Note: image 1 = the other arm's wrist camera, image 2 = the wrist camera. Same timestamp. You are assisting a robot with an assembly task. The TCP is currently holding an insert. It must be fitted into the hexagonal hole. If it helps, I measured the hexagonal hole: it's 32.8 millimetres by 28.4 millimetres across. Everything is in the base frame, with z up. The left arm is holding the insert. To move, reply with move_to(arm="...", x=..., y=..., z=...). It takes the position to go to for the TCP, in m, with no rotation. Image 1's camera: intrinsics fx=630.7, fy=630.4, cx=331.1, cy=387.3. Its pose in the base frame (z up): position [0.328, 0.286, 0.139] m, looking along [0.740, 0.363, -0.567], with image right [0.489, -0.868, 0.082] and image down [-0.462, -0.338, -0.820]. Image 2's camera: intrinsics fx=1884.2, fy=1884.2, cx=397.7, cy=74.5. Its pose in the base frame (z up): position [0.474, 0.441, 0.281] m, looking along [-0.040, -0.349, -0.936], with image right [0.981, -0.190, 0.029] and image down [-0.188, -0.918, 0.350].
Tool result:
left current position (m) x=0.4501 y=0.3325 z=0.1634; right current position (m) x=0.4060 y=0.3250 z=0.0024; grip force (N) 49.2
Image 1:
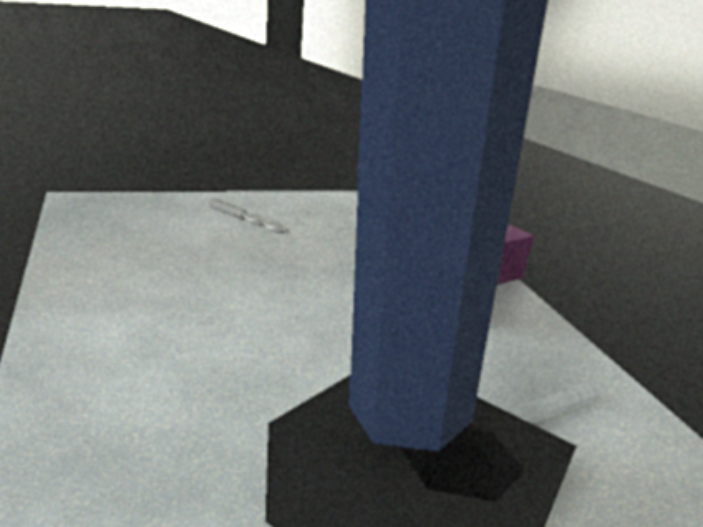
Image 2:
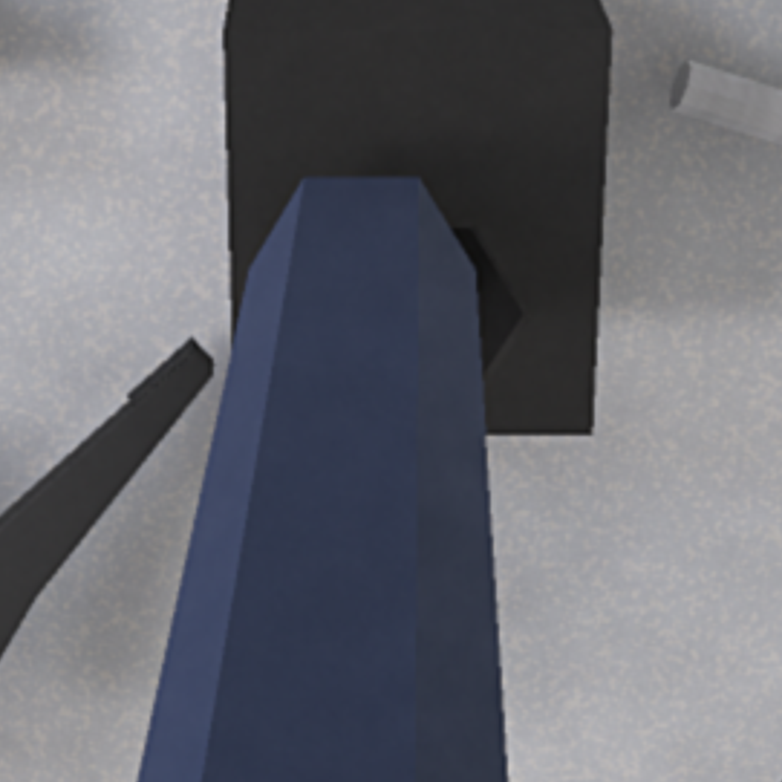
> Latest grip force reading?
49.2 N

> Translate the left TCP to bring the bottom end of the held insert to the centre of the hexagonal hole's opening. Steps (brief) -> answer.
Now at x=0.4501 y=0.3325 z=0.1634
Move by x=0.0049 y=-0.0147 z=-0.0097
x: 0.4501 + 0.0049 = 0.4550
y: 0.3325 - 0.0147 = 0.3178
z: 0.1634 - 0.0097 = 0.1537
=> move_to(arm="left", x=0.4550, y=0.3178, z=0.1537)
